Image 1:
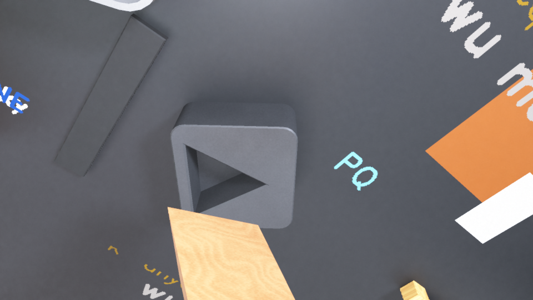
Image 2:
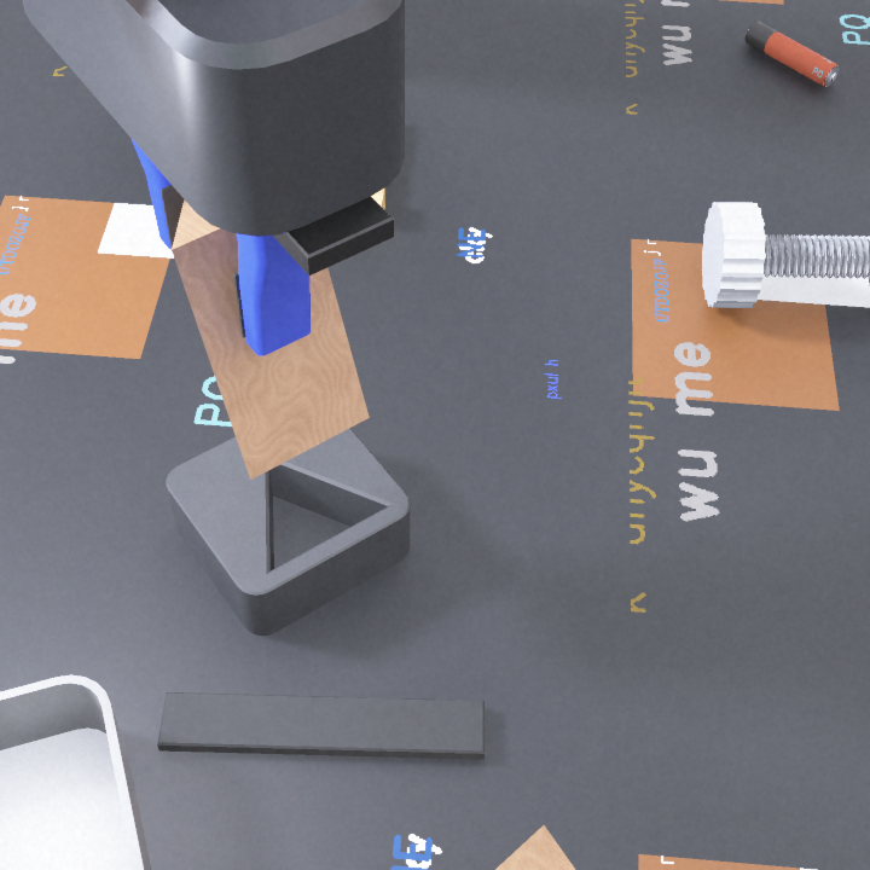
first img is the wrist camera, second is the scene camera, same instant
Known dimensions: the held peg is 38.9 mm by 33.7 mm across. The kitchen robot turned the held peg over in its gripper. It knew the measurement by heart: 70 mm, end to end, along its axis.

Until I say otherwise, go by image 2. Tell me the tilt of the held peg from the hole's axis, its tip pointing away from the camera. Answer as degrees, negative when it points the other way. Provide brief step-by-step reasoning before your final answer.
If it were straight, the held peg would be seen about 39° from end-on
It's seen about 59° from end-on
Its back end leans 59 - 39 = 20° further from the camera, so its tip points nearer to the camera
Answer: -20

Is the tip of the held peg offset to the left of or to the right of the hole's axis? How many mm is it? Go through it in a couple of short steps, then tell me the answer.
Tip at (292, 433), hole at (308, 509)
Gap along the axis ≈ 37.4 mm
Pushed straight in, it lands at (300, 510)
Its miss has a component of 8.5 px to the left
Scale that way ≈ 3.28 px/mm
Offset = 8.5 / 3.28 = 2.6 mm
Answer: 2.6 mm left

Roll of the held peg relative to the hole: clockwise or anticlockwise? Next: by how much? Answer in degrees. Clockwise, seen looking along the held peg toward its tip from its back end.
0°

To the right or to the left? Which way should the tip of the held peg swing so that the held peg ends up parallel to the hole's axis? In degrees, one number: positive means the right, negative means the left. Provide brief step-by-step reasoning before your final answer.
Tip at (292, 433)
50 mm back along its center line: (243, 278)
If it were straight, that would be at (280, 310)
The difference has a component of 33.9 px to the left
At about 3.86 px/mm, that's 33.9 / 3.86 = 8.8 mm
Its back end leans asin(8.8 / 50) = 10° that way, so its tip points to the right
Answer: -10
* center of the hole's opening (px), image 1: (215, 184)
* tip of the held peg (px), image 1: (203, 238)
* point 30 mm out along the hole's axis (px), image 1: (204, 229)
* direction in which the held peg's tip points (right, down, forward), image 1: [-0.35, -0.50, 0.79]
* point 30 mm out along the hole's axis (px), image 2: (303, 448)
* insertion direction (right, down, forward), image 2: [-0.02, 0.63, 0.78]
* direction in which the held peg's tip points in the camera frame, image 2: [0.20, 0.82, 0.53]
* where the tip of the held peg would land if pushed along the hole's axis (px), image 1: (217, 180)
